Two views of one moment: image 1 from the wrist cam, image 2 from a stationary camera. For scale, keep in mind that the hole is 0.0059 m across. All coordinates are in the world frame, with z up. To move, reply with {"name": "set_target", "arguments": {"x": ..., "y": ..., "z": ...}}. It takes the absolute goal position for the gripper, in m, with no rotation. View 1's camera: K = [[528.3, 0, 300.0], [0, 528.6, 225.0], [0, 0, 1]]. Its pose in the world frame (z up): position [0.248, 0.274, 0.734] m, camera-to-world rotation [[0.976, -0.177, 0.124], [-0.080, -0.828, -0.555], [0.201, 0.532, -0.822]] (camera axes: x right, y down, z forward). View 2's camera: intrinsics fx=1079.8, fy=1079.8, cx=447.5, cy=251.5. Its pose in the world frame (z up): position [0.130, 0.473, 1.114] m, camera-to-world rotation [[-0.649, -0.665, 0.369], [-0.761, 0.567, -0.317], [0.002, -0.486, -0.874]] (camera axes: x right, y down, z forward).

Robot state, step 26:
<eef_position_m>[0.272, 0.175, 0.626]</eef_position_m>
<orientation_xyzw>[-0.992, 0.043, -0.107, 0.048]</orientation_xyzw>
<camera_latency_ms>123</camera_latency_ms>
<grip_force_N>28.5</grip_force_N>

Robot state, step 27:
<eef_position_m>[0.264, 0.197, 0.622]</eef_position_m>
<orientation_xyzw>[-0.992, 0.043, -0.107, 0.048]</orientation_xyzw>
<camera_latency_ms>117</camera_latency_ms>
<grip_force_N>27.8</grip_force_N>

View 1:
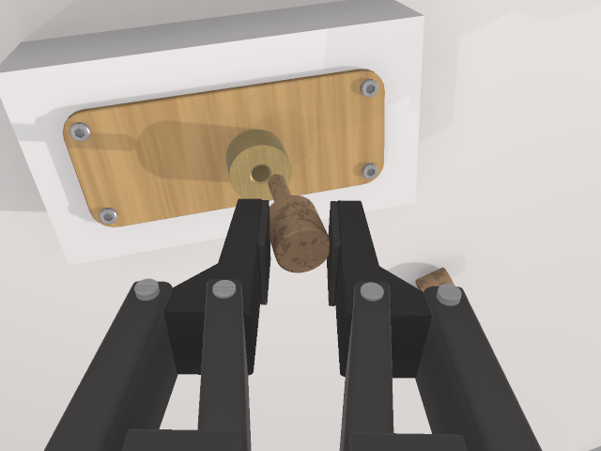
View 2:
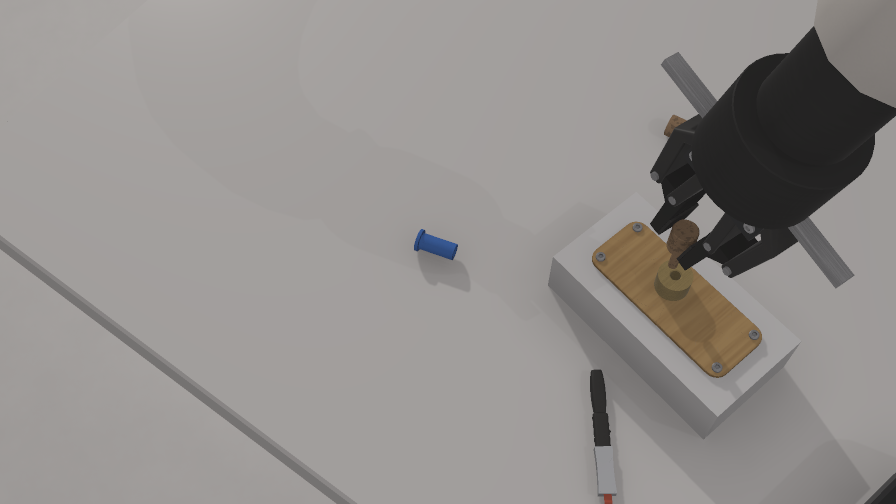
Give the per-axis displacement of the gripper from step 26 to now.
[-0.008, 0.022, -0.004]

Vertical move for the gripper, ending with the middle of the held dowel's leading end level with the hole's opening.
{"name": "set_target", "arguments": {"x": 0.264, "y": 0.197, "z": 0.615}}
